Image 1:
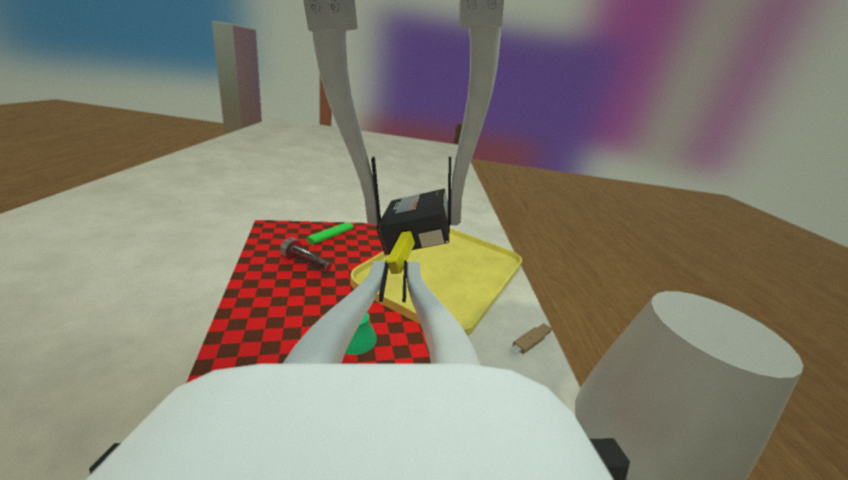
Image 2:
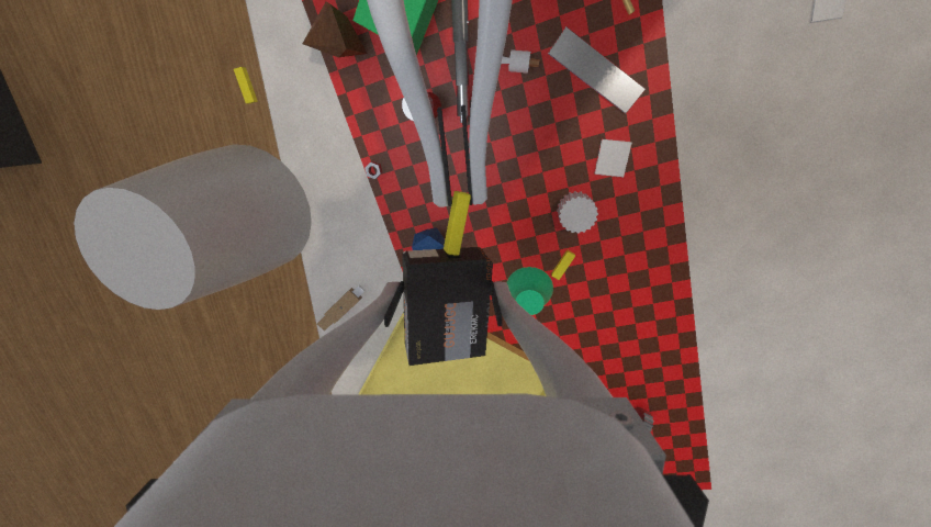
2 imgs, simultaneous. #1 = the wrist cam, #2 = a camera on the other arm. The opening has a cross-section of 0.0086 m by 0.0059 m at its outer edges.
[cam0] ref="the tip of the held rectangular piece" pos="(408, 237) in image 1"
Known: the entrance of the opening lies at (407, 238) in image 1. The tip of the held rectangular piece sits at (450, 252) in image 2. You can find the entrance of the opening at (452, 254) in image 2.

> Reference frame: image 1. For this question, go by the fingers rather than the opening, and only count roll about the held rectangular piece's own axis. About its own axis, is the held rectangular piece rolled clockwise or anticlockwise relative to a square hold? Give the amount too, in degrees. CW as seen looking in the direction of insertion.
19 degrees anticlockwise
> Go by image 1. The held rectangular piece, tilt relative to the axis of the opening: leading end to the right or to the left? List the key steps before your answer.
Leading end at (408, 237)
20 mm back along its center line: (398, 258)
If it were straight, that would be at (403, 253)
The difference has a component of 3.5 px to the left
At about 1.94 px/mm, that's 3.5 / 1.94 = 1.8 mm
Its back end leans asin(1.8 / 20) = 5° that way, so its leading end points to the right
Final answer: right
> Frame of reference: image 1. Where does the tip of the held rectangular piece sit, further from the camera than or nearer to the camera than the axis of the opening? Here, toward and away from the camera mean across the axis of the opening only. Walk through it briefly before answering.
Image 1: leading end at (408, 237), opening at (407, 238)
Image 2: leading end at (450, 252), opening at (452, 254)
Let g be the gap along the axis, d the offset away from image 1's camera, and s the offset to the right in image 1
s ≈ 0.6 mm
In image 1 it looks -0.5 mm out along the axis: 0.42 g + 0.91 d = -0.5
In image 2 it looks 0.7 mm out along the axis: 0.92 g + 0.37 d + 0.12 s = 0.7
Solving: g = 1.1 mm, d = -1.1 mm
Final answer: nearer
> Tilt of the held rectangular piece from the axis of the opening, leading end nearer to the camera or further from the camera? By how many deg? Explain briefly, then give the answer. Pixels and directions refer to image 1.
If it were straight, the held rectangular piece would be seen about 25° from end-on
It's seen about 38° from end-on
Its back end leans 38 - 25 = 13° further from the camera, so its leading end points nearer to the camera
Final answer: 13 degrees nearer
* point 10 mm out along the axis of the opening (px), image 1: (404, 245)
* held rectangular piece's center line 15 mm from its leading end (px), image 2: (457, 220)
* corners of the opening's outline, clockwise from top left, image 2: (444, 251), (456, 250), (461, 257), (448, 258)
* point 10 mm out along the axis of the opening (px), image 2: (453, 234)
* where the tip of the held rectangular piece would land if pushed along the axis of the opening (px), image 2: (450, 255)
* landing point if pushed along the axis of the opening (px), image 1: (408, 236)
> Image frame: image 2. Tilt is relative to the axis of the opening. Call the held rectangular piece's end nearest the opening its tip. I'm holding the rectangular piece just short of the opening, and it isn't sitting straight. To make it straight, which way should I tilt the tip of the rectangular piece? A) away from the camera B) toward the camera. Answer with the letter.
A
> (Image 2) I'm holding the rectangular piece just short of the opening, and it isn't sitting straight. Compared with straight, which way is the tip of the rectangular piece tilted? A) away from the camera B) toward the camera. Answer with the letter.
B
